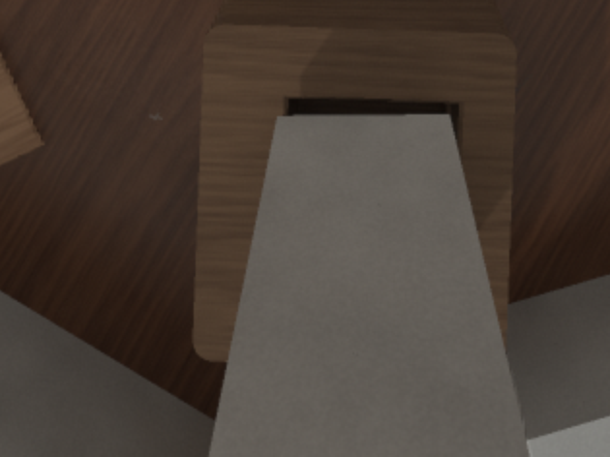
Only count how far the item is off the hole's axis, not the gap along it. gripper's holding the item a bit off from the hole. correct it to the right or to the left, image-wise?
to the right
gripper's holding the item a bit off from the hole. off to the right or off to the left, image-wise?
to the left
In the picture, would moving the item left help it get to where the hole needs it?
No
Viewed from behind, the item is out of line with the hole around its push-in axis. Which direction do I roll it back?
Clockwise
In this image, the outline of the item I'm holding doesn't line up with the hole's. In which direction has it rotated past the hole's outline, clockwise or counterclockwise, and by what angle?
Counterclockwise, 2°.
